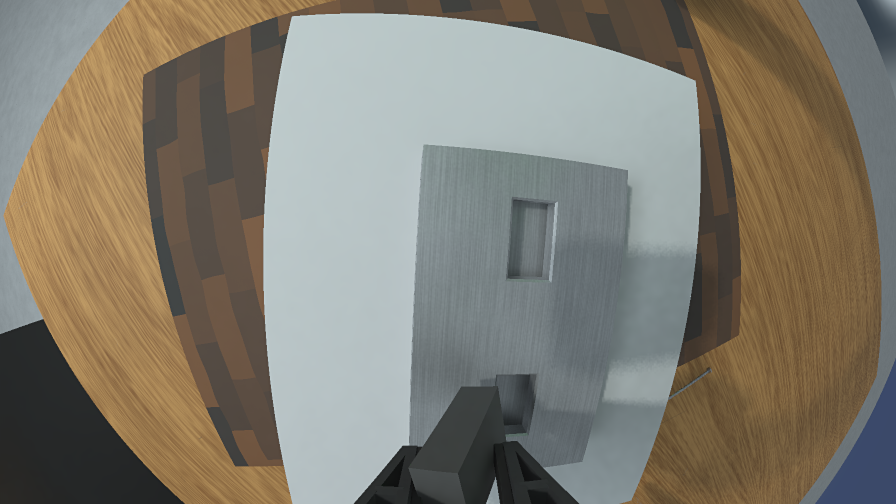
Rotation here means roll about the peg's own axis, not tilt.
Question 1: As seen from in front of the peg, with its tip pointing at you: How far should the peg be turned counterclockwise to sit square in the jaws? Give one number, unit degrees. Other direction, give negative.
8.6
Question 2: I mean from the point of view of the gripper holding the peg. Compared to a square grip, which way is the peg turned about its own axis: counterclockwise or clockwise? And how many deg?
counterclockwise, 8.6°
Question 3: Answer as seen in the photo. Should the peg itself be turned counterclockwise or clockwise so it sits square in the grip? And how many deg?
clockwise, 8.6°
